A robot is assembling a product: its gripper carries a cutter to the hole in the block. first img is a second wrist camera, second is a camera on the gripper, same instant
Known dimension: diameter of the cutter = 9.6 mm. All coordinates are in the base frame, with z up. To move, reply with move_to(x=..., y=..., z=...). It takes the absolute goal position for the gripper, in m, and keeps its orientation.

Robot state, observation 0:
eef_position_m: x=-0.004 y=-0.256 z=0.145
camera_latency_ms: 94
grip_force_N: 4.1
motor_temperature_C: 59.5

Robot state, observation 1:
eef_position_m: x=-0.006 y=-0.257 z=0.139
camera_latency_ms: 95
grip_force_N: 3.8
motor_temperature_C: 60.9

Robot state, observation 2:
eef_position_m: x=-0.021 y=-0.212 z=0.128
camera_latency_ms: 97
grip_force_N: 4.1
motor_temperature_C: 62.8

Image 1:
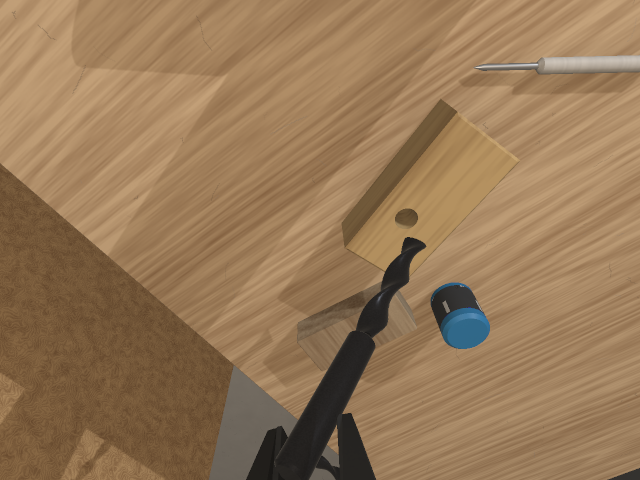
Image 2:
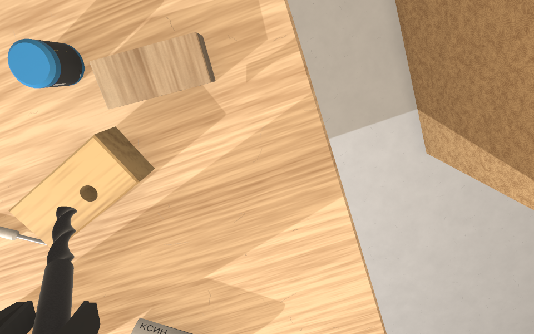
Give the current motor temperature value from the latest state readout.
62.8 C
